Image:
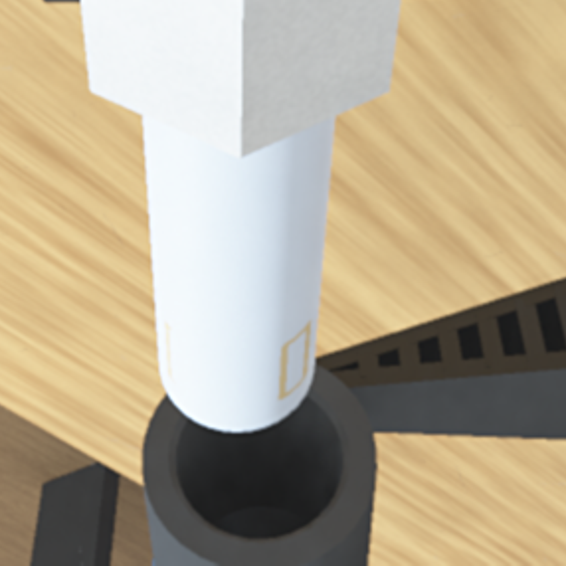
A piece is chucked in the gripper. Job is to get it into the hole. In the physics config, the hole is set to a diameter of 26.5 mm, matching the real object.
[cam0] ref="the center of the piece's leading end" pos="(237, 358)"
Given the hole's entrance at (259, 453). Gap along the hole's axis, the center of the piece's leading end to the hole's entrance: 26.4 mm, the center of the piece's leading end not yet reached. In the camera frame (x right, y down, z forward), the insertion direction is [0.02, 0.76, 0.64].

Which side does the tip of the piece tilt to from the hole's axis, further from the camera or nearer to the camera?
Further
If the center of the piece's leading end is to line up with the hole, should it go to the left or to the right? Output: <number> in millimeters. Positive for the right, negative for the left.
2.9
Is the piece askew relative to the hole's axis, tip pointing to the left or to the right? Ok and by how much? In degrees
2 degrees left
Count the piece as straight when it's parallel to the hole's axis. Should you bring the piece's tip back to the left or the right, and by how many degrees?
The right, 2°
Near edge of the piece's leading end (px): (238, 431)
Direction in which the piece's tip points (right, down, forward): [0.00, 0.74, 0.67]
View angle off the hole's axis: 29 degrees
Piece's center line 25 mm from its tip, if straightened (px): (232, 250)
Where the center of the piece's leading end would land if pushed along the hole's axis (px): (240, 454)
